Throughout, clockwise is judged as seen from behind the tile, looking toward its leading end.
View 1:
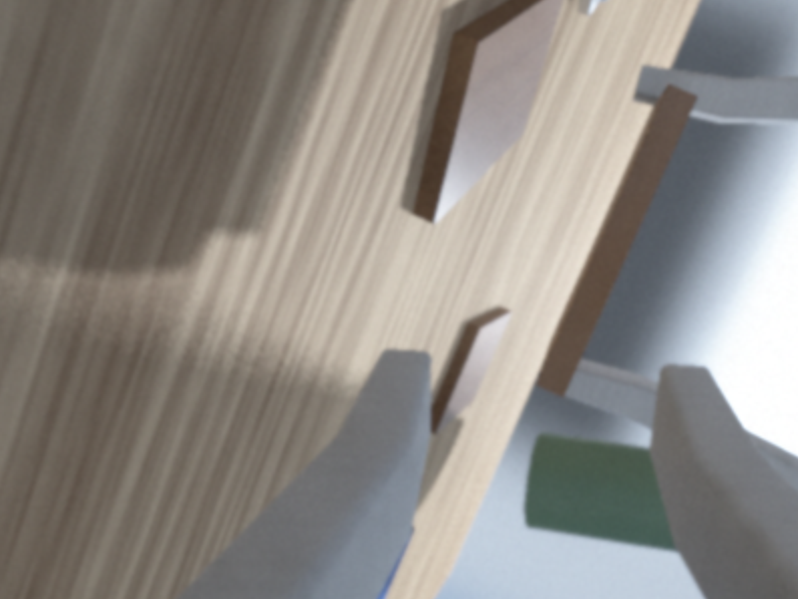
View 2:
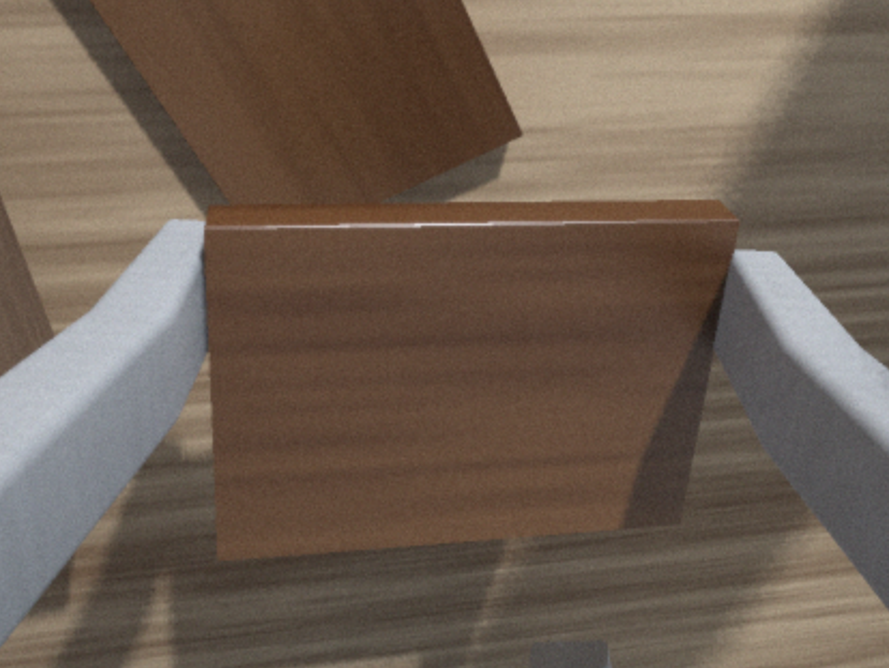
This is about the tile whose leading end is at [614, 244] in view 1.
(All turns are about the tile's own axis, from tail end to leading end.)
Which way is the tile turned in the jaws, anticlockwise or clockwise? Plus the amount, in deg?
8.9° anticlockwise
